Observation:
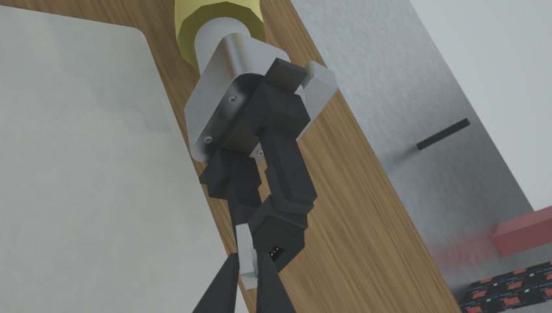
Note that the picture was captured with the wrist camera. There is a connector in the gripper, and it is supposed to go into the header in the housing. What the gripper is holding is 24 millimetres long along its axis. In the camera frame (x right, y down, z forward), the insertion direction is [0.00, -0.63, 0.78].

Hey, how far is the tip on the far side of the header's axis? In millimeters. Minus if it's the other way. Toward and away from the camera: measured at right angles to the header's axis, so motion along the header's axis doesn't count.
-23.9
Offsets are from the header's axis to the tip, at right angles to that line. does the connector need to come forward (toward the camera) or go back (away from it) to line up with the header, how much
back, 23.9 mm
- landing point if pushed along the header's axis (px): (244,219)
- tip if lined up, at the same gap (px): (274,266)
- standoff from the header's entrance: 7.0 mm
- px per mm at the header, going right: 2.1
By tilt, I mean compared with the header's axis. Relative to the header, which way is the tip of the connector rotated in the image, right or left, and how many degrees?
Left, 9 degrees
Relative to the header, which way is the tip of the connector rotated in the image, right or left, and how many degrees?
Left, 9 degrees
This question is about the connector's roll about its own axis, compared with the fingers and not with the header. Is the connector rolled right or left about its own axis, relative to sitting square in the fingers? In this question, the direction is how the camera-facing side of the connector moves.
left
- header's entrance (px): (274,254)
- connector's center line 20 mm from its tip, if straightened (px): (240,270)
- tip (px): (243,231)
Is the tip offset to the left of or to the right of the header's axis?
left
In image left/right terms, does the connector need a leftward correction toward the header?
No
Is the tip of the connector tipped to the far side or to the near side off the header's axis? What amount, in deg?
near side, 4°
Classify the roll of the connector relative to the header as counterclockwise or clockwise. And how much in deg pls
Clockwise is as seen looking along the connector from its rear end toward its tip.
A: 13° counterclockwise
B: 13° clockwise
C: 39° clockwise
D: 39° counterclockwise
D
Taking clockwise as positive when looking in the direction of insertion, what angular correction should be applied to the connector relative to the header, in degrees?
39°
